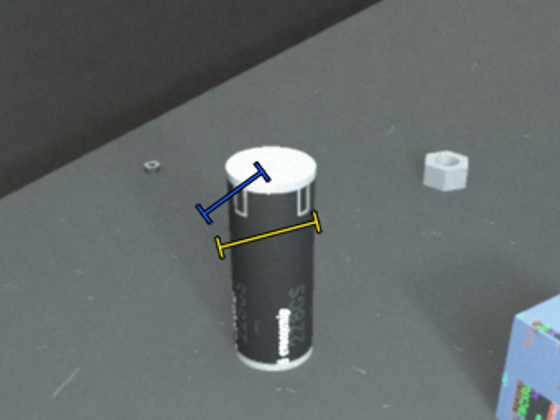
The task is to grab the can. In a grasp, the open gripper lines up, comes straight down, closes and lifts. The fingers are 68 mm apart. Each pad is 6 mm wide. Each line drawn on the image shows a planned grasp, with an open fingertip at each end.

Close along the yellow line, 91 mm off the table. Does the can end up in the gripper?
Yes.
